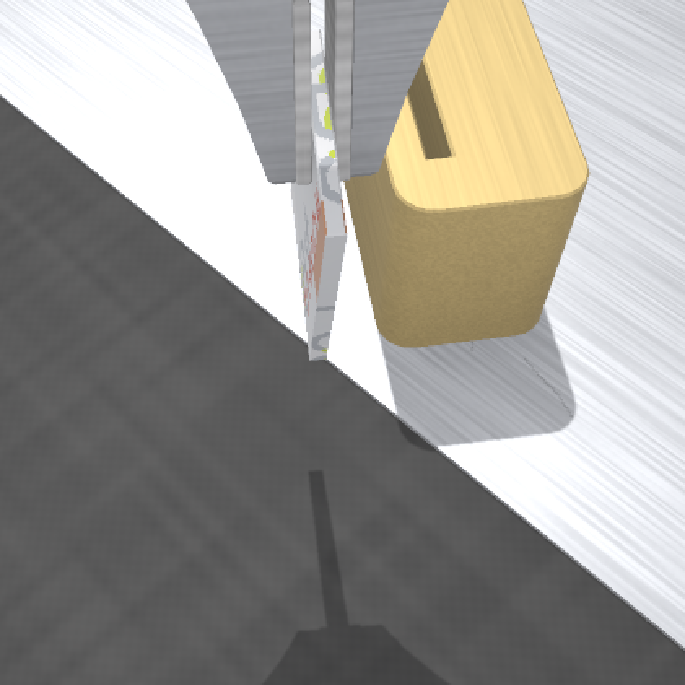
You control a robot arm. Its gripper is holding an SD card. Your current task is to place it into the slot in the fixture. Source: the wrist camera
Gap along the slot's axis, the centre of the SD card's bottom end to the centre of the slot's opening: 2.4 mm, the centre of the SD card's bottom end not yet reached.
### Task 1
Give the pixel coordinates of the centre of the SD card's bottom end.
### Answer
(307, 273)
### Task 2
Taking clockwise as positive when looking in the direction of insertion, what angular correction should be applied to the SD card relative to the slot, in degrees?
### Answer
-2°
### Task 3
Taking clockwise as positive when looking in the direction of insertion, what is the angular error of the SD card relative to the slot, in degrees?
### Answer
2°
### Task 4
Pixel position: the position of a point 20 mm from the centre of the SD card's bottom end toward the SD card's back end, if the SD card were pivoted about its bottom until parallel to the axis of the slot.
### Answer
(311, 162)
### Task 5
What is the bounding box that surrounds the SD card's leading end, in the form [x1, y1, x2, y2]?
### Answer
[290, 190, 326, 361]
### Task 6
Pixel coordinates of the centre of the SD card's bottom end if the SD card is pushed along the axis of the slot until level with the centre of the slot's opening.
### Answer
(307, 284)
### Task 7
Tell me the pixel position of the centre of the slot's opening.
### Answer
(421, 92)
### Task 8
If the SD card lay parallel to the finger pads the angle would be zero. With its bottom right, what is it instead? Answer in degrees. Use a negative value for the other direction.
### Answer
-1
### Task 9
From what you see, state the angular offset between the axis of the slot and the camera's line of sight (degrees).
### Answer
47
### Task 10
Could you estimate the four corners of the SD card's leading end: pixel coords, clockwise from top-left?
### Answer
(290, 191), (306, 190), (326, 359), (309, 361)
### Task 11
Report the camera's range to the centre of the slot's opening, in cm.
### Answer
16.2 cm
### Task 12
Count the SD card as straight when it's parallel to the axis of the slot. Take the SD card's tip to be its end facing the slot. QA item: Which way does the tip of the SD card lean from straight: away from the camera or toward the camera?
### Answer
The tip leans 11° away from the camera.
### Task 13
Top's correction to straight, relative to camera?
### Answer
11° away from the camera.
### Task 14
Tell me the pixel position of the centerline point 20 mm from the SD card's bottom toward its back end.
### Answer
(316, 191)
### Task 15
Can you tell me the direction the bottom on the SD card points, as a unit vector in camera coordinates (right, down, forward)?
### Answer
[0.04, 0.36, 0.93]
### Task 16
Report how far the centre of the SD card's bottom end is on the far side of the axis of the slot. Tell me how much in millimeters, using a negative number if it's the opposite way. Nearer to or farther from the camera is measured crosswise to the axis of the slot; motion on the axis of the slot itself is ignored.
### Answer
-36
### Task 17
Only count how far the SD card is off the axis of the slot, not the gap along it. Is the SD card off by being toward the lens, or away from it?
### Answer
Toward the lens, 36 mm.
